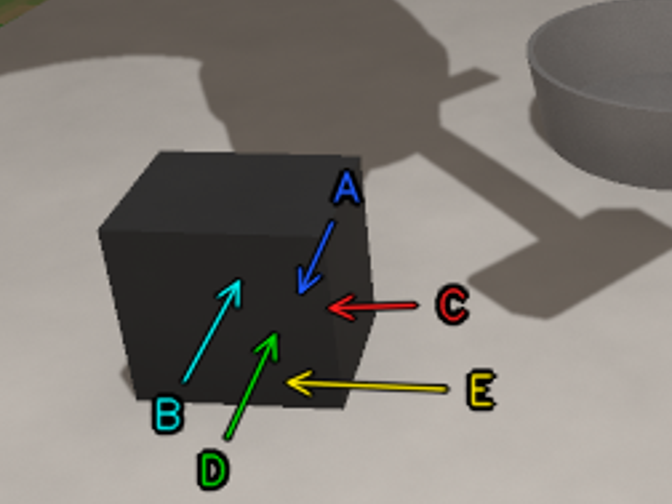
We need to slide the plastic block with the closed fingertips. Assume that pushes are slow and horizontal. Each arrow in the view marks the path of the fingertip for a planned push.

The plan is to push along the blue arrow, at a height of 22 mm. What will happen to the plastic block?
It slides, and turns clockwise by about 25° (seen from above).
